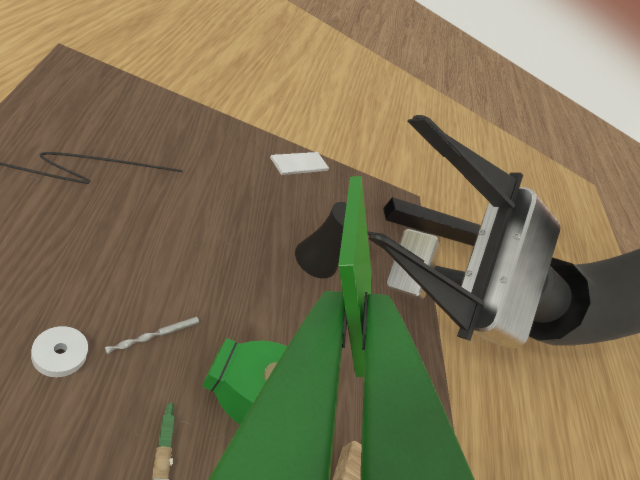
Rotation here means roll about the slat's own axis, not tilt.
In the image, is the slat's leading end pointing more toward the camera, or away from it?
Away
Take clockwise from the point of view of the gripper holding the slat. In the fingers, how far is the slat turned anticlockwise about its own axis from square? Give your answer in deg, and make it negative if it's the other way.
9
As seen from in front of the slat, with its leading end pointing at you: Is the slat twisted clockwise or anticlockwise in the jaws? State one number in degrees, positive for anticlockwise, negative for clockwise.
-9
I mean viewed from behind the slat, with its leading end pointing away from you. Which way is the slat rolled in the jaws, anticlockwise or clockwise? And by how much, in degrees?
9 degrees anticlockwise
